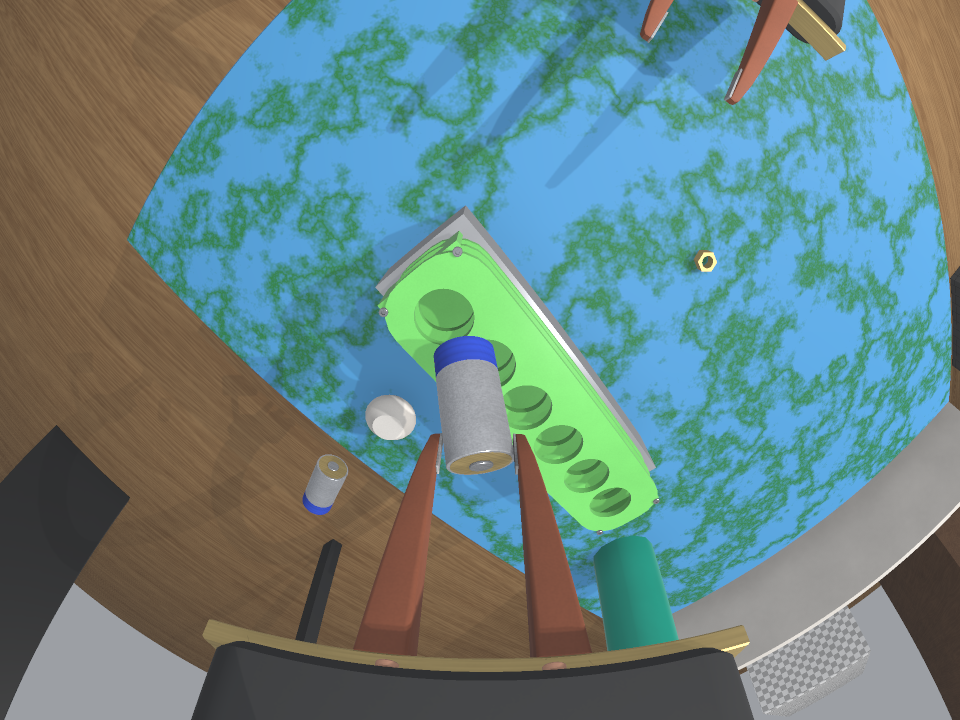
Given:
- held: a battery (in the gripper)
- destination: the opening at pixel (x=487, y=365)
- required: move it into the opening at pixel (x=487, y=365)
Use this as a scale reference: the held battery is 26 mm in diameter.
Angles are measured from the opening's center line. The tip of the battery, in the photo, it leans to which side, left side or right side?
left

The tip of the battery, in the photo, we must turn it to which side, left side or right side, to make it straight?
right

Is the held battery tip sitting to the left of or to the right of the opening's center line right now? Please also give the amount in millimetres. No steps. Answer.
10.6 mm left

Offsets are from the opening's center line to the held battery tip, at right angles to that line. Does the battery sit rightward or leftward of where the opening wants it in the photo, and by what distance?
Leftward, 10.6 mm

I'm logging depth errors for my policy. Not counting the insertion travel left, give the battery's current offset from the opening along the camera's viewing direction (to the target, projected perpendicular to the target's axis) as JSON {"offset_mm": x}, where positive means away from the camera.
{"offset_mm": -13.6}

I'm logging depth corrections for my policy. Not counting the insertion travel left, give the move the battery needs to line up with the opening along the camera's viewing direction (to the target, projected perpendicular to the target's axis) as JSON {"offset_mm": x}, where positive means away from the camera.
{"offset_mm": 13.6}

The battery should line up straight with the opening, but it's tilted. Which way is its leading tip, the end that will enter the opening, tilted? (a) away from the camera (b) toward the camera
b
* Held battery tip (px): (463, 353)
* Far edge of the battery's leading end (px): (461, 369)
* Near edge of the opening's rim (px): (487, 339)
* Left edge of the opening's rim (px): (458, 365)
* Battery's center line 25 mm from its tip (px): (471, 405)
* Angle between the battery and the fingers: 31°
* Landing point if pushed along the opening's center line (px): (464, 339)
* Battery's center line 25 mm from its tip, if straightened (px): (461, 383)
